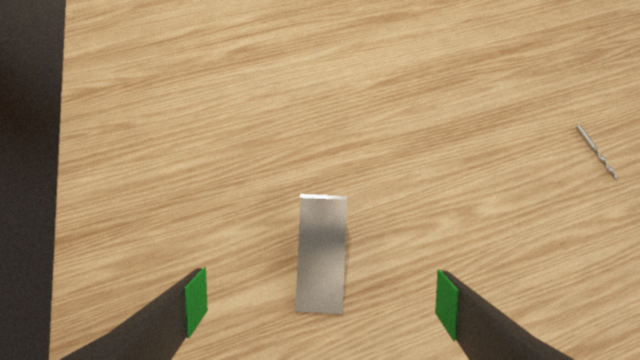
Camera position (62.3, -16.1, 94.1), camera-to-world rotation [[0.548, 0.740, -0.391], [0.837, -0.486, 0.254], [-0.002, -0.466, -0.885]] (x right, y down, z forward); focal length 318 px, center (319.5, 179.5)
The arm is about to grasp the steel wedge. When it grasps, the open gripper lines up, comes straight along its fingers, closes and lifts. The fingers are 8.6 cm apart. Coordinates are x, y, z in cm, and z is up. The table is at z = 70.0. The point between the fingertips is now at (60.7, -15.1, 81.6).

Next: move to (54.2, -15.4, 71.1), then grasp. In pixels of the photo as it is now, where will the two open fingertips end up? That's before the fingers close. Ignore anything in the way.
(212, 238) and (327, 239)

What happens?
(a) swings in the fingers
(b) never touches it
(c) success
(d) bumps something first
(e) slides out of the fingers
d
